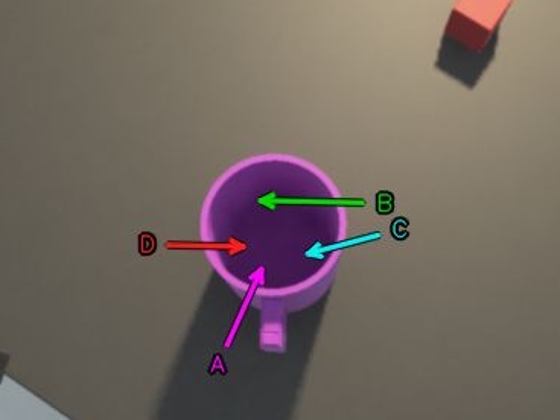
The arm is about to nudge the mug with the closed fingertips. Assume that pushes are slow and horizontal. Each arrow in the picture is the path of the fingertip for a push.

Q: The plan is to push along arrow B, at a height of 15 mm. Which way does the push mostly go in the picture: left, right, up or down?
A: left

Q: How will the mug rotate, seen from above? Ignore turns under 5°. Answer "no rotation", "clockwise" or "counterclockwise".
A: counterclockwise
